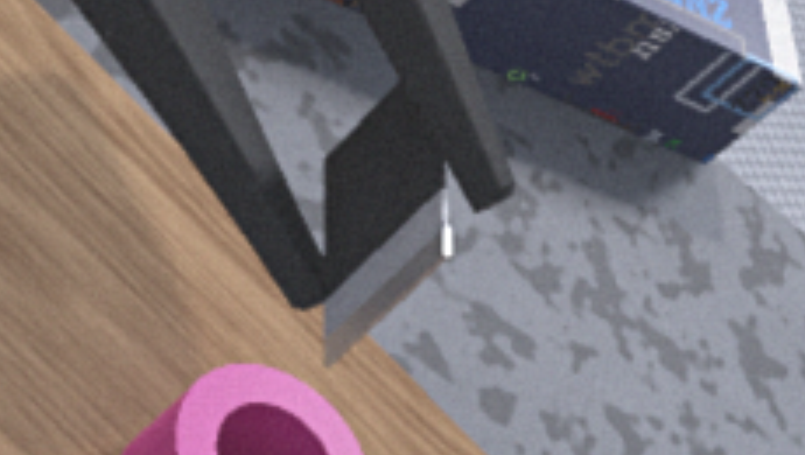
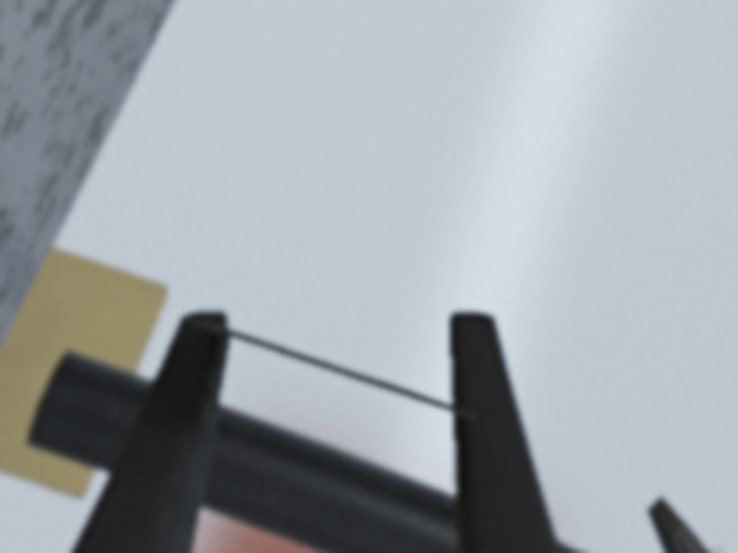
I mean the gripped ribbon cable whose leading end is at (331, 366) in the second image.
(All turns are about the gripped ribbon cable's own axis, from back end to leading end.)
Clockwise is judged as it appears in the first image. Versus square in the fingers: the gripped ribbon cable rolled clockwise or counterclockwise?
Counterclockwise
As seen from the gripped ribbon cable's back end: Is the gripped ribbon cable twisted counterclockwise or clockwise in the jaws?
Clockwise
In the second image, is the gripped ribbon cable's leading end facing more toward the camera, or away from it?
Away
